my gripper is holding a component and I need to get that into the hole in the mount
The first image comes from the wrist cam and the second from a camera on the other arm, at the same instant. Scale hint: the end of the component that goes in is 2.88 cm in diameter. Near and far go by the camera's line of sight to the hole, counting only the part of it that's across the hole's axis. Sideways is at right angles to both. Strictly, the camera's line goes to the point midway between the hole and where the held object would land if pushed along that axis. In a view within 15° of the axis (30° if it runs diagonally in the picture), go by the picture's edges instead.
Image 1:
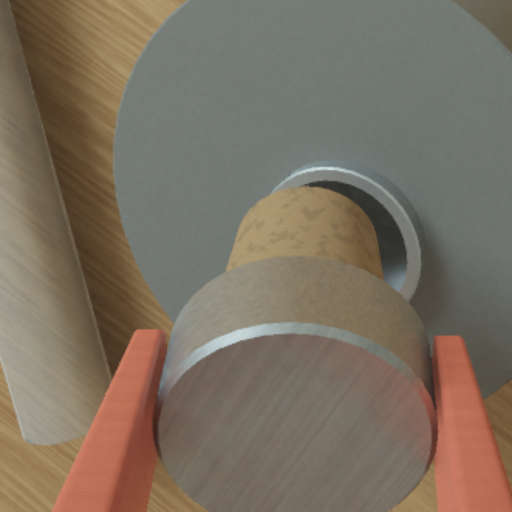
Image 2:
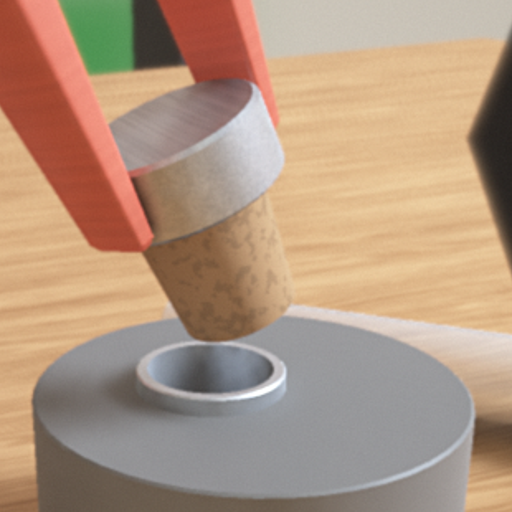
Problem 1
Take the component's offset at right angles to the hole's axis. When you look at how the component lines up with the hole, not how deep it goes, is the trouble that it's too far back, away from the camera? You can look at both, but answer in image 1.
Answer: No

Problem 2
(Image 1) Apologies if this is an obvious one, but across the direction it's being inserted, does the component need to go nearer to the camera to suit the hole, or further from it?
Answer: further

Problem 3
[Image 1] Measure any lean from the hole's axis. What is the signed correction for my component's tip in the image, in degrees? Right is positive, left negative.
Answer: 23°

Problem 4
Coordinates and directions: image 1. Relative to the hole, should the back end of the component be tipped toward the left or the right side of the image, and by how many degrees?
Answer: Toward the left side, 23 degrees
